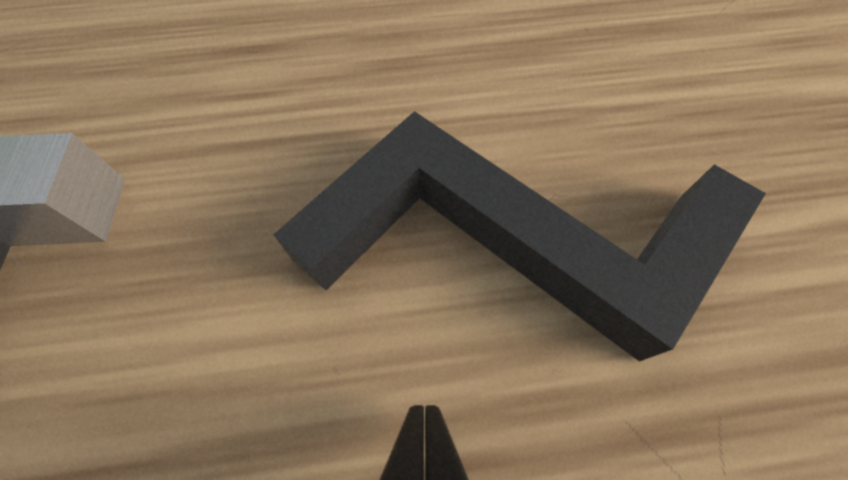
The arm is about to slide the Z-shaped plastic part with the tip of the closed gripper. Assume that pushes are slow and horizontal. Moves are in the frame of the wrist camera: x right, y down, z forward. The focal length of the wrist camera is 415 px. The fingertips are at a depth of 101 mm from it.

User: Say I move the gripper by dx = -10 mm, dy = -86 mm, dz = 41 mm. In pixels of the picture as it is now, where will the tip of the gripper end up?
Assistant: (394, 114)

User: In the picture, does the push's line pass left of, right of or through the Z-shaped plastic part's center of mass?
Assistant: Left of it

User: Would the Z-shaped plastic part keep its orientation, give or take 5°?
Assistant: No
